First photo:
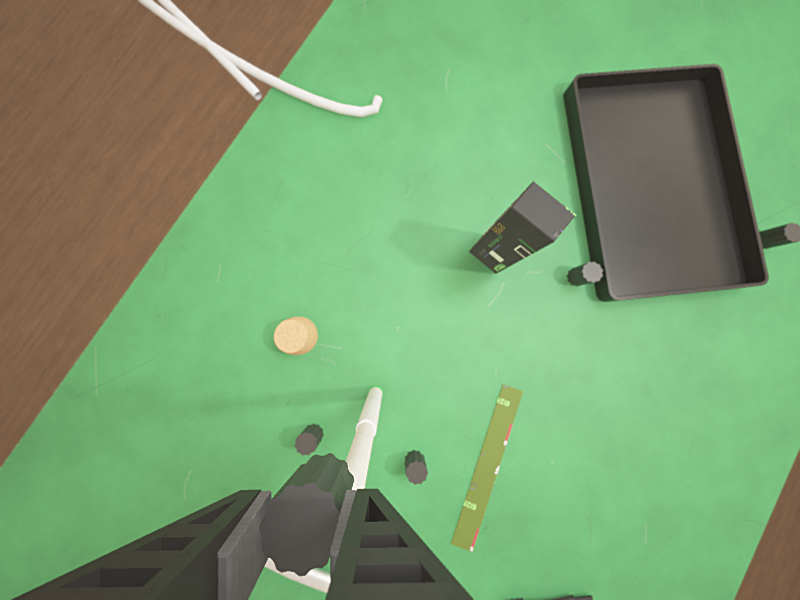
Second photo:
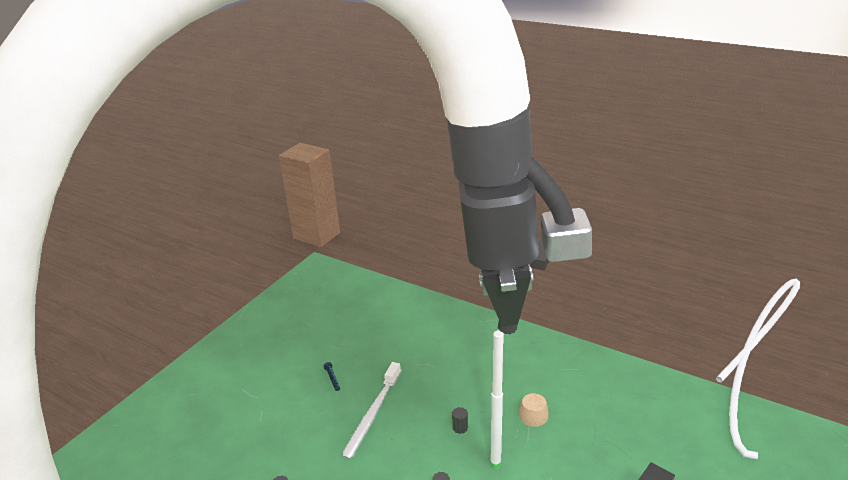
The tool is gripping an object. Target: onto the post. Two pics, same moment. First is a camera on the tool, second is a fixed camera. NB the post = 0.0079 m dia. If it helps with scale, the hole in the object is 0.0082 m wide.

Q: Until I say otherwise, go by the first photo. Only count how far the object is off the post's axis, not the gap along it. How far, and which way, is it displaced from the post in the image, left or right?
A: 7.0 mm left
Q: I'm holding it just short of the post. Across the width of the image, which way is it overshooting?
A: To the left.
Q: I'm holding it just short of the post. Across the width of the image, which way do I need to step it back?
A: To the right.
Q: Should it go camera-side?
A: No.
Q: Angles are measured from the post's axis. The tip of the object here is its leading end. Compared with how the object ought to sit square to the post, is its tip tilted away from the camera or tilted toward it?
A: Away from the camera
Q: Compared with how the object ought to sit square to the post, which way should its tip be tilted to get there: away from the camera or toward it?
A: Toward it
